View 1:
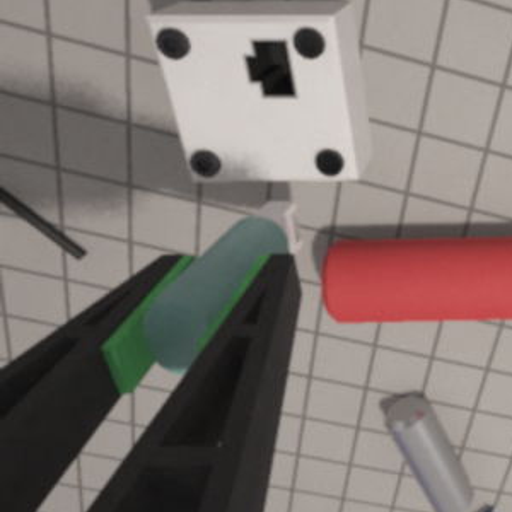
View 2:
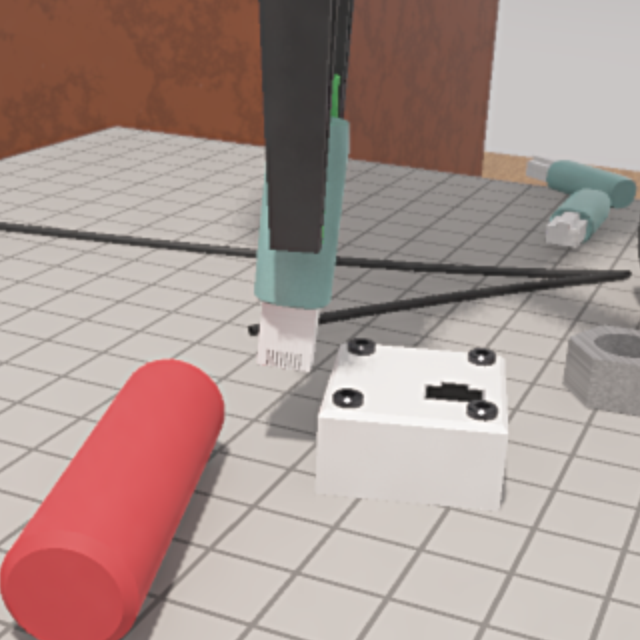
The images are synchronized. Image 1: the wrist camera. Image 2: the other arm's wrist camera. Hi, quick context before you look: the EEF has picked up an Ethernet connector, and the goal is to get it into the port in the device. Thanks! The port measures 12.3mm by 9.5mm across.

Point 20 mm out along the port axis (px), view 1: x=240, y=95

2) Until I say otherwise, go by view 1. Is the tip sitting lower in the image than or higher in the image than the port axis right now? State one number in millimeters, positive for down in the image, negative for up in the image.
37
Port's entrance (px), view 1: x=274, y=69
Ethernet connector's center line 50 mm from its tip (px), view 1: x=187, y=331
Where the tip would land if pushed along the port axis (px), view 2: x=284, y=372
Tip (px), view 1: x=285, y=223
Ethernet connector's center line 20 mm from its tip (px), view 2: x=294, y=276

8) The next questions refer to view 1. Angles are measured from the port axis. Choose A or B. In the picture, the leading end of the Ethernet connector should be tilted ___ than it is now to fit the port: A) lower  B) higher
B

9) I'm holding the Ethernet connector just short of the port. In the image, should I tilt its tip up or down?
Up
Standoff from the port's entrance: 2 mm

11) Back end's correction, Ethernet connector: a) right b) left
a

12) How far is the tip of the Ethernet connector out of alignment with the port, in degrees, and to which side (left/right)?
2 degrees, right
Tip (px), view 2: x=285, y=363
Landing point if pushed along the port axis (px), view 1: x=288, y=219
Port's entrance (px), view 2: x=454, y=394
